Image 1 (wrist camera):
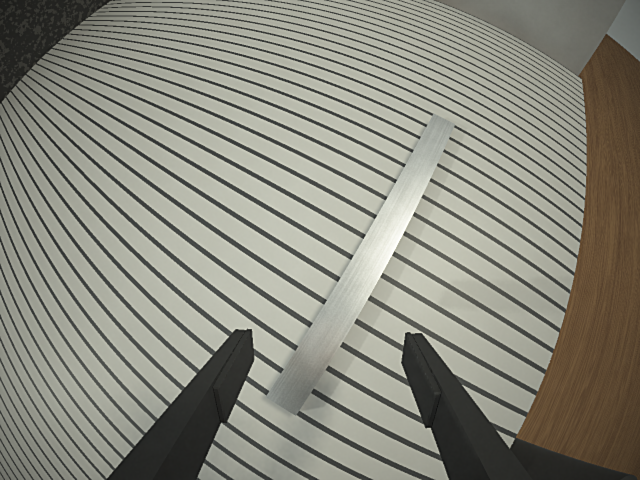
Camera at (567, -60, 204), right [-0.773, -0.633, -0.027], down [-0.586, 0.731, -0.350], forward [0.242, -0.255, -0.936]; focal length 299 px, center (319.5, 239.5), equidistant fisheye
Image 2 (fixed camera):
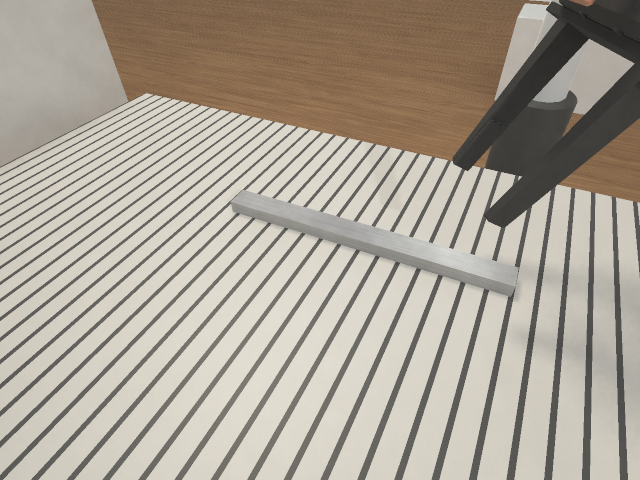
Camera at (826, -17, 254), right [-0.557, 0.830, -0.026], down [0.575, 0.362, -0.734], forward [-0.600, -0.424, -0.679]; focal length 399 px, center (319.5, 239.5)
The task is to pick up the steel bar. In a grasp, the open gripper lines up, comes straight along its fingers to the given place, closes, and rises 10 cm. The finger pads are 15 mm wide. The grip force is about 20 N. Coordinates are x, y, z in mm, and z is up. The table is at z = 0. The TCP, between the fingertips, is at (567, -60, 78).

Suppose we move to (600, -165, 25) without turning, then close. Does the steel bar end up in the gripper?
No.

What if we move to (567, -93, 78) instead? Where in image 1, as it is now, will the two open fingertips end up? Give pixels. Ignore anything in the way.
(303, 287) and (443, 287)

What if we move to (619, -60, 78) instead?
(177, 268) and (307, 274)

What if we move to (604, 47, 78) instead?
(85, 429) and (183, 464)

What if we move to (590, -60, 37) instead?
(242, 317) and (352, 322)

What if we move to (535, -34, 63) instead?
(277, 427) and (412, 427)

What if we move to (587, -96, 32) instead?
(287, 278) and (392, 279)

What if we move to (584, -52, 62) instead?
(225, 332) and (356, 339)
